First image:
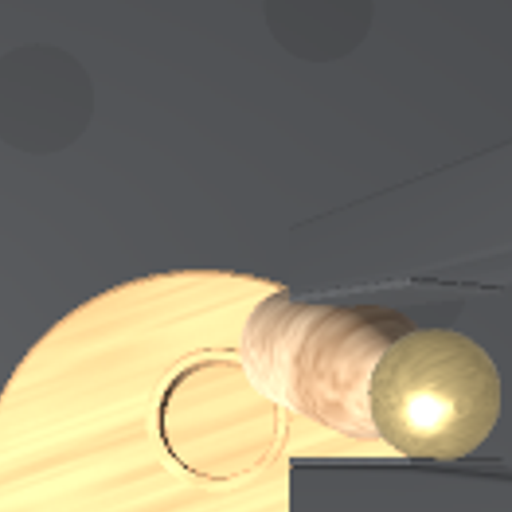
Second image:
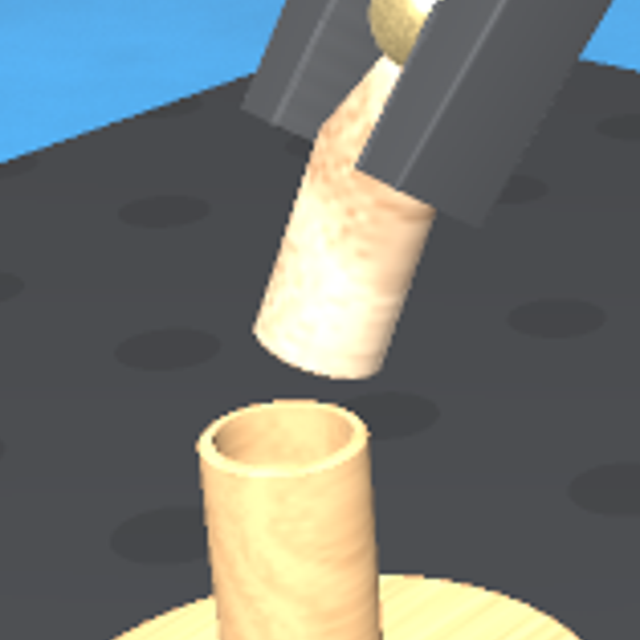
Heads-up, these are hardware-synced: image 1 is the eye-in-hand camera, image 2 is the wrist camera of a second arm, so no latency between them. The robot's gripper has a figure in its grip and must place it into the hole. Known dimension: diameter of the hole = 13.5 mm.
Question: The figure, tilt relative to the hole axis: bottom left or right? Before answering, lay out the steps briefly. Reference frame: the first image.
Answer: Bottom at x=295, y=346
30 mm back along its center line: x=402, y=384
If it were straight, that would be at x=304, y=321
The difference has a component of 99.4 px right
At about 10.9 px/mm, that's 99.4 / 10.9 = 9.1 mm
Its rear end leans asin(9.1 / 30) = 18° that way, so its bottom points left
=> left

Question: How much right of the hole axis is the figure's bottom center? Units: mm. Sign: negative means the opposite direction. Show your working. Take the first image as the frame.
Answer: Bottom at x=295, y=346, hole at x=218, y=418
Gap along the axis ≈ 4.0 mm
Pushed straight in, it lands at x=294, y=348
Its miss has a component of 75.6 px right
Scale that way ≈ 8.89 px/mm
Offset = 75.6 / 8.89 = 8.5 mm
=> 8.5

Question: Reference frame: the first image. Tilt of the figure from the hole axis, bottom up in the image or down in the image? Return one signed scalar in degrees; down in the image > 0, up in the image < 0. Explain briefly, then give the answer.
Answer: Bottom at x=295, y=346
30 mm back along its center line: x=402, y=384
If it were straight, that would be at x=304, y=321
The difference has a component of 61.0 px down in the image
At about 10.93 px/mm, that's 61.0 / 10.93 = 5.6 mm
Its rear end leans asin(5.6 / 30) = 11° that way, so its bottom points up in the image
=> -11

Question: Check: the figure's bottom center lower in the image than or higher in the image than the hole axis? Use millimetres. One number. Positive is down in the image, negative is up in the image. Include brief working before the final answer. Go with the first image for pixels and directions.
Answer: Bottom at x=295, y=346, hole at x=218, y=418
Gap along the axis ≈ 4.0 mm
Pushed straight in, it lands at x=294, y=348
Its miss has a component of 70.0 px up in the image
Scale that way ≈ 8.87 px/mm
Offset = 70.0 / 8.87 = 7.9 mm
=> -7.9
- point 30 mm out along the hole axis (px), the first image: x=211, y=409
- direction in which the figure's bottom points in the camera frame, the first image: [-0.38, -0.19, 0.91]
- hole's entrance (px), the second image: x=283, y=435
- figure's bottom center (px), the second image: x=317, y=349
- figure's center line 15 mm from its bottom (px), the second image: x=361, y=219
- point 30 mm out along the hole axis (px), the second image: x=257, y=144
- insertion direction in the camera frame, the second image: [-0.04, 0.90, 0.44]
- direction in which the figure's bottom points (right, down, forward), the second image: [-0.38, 0.85, 0.35]
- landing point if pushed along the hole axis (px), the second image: x=319, y=385
